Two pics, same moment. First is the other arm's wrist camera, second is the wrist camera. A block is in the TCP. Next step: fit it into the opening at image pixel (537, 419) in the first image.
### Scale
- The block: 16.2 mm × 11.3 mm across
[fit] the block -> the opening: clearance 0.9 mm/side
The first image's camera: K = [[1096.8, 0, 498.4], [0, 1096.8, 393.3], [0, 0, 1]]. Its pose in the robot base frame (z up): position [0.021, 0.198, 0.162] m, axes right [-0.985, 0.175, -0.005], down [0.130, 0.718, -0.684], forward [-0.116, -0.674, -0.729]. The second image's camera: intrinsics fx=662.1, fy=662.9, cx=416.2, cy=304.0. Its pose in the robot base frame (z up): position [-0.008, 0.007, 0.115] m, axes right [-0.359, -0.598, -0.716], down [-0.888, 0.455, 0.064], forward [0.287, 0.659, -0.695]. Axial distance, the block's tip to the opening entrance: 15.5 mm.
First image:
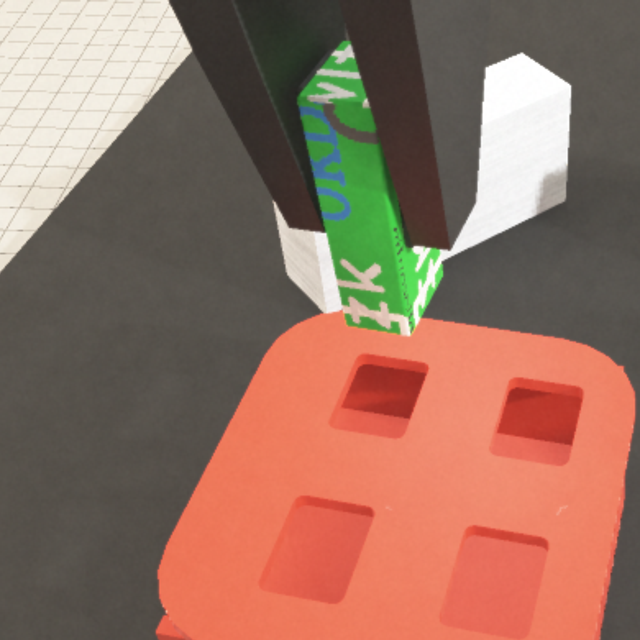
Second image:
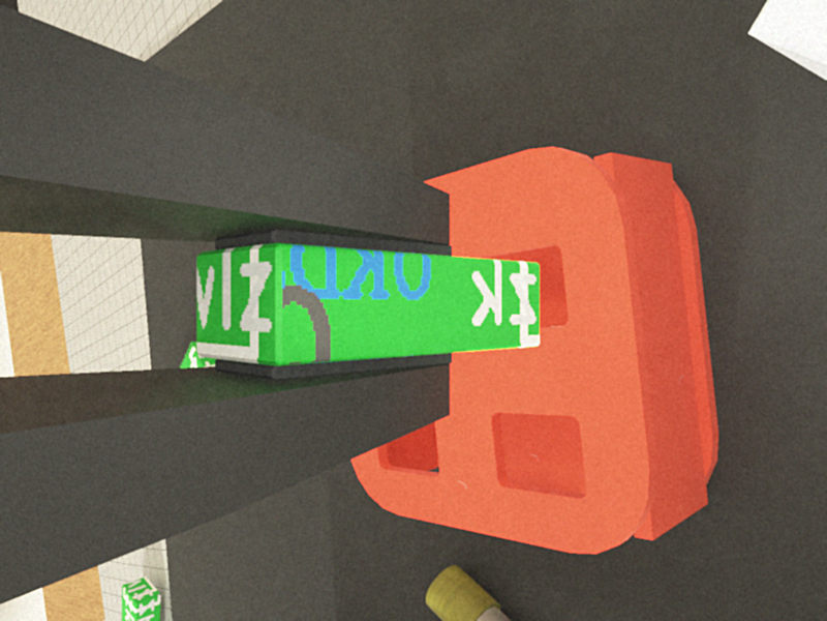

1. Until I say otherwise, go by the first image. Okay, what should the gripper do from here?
Tilt the block's tail end 3 degrees right, pivoting on its tip. Twist it 5 degrees counterclockwise, as seen from its tail end. Move the block 23 mm right and 13 mm closer to the camera. Then guide it straight in.
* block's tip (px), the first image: [395, 300]
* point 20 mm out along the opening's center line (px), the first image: [540, 332]
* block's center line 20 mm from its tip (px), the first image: [378, 199]
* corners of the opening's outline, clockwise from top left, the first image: [510, 375], [585, 387], [567, 467], [487, 454]
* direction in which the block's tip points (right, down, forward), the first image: [0.06, 0.70, 0.71]
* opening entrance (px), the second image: [536, 453]
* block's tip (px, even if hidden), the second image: [494, 304]
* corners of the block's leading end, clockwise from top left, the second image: [454, 269], [538, 265], [538, 343], [454, 339]
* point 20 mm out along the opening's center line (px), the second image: [455, 483]
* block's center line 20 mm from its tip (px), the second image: [391, 304]
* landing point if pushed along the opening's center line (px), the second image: [555, 298]
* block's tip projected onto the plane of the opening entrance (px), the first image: [402, 367]
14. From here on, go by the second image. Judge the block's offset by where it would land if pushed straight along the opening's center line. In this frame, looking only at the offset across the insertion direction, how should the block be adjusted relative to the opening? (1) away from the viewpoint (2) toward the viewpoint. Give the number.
1
